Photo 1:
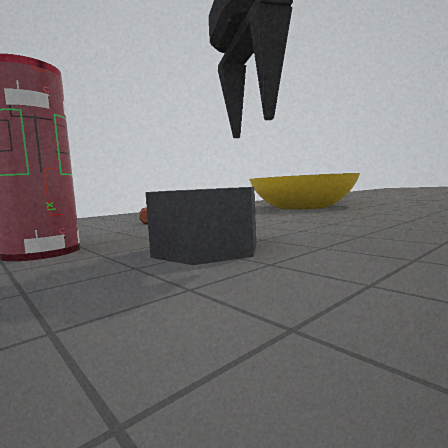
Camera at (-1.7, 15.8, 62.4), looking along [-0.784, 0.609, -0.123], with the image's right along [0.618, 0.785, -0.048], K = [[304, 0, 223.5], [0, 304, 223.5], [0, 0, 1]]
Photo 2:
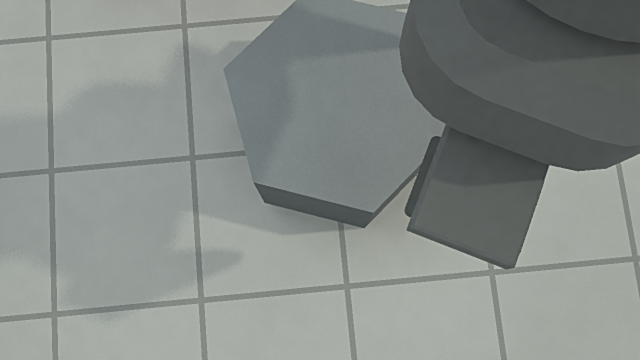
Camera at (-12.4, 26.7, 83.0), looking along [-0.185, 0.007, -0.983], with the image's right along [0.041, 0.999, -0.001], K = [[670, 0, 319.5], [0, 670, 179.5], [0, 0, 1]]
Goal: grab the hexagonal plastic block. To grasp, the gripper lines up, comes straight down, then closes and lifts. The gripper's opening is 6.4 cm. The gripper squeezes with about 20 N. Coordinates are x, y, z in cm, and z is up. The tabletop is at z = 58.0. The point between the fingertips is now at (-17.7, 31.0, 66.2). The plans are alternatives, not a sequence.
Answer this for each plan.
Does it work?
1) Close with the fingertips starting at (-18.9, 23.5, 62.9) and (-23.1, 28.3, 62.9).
No.
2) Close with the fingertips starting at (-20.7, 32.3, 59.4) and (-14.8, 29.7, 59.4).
No.
